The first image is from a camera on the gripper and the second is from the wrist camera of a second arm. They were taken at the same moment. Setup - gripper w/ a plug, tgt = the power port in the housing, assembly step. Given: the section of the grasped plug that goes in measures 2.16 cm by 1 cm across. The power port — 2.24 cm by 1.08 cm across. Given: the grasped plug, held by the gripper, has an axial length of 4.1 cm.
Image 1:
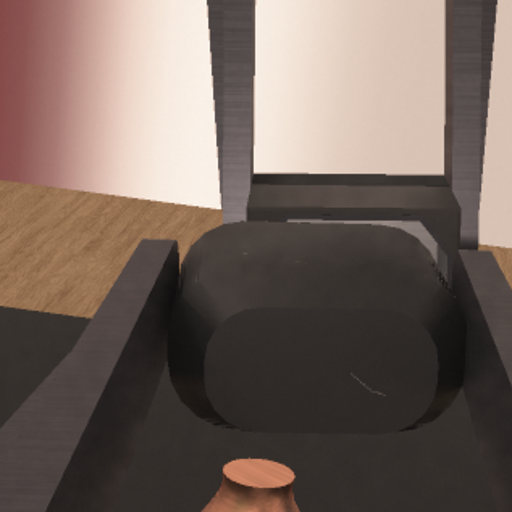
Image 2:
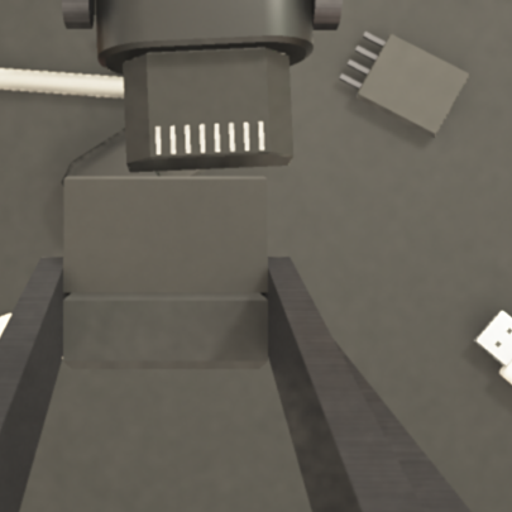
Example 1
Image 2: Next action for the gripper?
Swing the plug's back end 2° right, pivoting on its leading end. Shift the plug 6 mm left and 1 mm farther from the camera. Then guide it straight in.
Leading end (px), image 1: (304, 263)
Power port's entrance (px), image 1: (353, 264)
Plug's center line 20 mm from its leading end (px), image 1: (311, 309)
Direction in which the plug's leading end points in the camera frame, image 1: [-0.05, -0.26, 0.96]
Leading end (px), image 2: (209, 163)
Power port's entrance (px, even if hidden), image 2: (165, 184)
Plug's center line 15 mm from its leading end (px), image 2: (205, 49)
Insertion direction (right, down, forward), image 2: [0.00, 1.00, -0.05]
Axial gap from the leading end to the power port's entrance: 3 mm
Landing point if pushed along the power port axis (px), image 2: (209, 183)
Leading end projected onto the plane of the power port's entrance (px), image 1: (304, 258)
